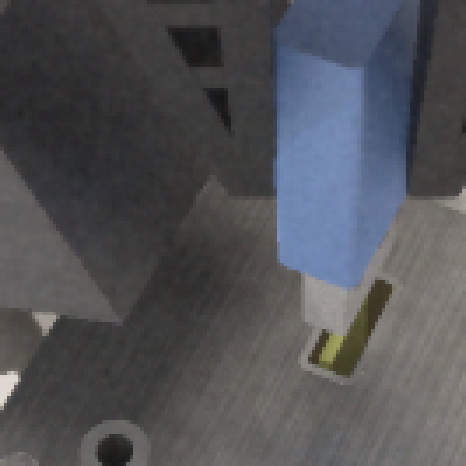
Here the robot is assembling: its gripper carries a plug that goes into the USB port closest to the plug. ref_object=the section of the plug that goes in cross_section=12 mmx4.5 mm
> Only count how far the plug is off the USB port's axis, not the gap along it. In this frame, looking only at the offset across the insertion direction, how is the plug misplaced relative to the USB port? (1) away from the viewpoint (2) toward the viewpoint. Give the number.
2
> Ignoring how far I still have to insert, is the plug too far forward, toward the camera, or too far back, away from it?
It's too far forward.
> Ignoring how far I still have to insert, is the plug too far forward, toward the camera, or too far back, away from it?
It's too far forward.
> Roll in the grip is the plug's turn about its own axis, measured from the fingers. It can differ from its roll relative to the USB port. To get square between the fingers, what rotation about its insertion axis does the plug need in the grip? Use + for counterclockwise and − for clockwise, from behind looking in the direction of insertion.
25°
